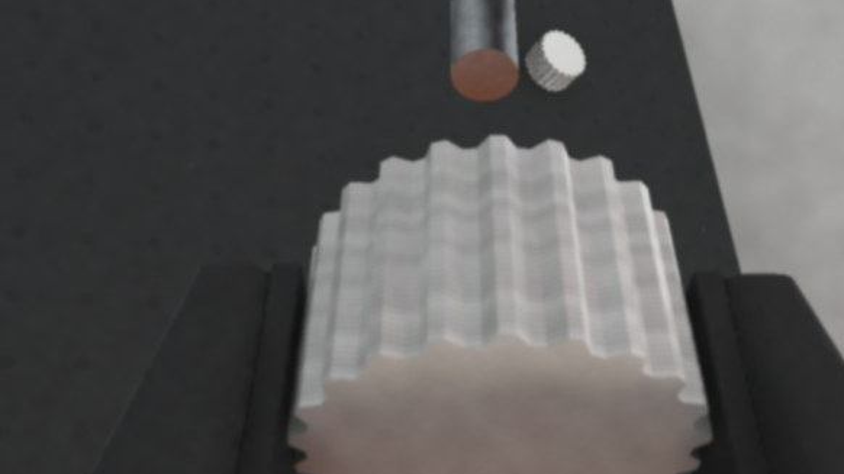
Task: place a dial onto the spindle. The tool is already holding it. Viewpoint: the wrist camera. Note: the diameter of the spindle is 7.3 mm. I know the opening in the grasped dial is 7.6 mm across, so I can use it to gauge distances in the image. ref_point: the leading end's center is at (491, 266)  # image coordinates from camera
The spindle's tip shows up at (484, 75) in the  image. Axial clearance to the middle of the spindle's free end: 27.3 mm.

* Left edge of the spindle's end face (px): (451, 76)
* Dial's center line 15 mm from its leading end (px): (497, 421)
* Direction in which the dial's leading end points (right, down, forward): [-0.01, -0.75, 0.66]
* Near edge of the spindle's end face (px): (484, 48)
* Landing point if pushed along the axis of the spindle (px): (486, 64)
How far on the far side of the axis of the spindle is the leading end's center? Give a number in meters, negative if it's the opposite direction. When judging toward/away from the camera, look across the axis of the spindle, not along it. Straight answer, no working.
-0.002
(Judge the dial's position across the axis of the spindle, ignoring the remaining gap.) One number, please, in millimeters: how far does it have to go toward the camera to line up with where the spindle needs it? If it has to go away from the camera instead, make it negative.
-2 mm
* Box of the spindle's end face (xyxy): [451, 48, 518, 100]
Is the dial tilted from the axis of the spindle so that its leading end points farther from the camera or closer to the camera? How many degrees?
Farther, 1°
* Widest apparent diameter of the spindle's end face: 67 px
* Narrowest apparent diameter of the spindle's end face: 52 px
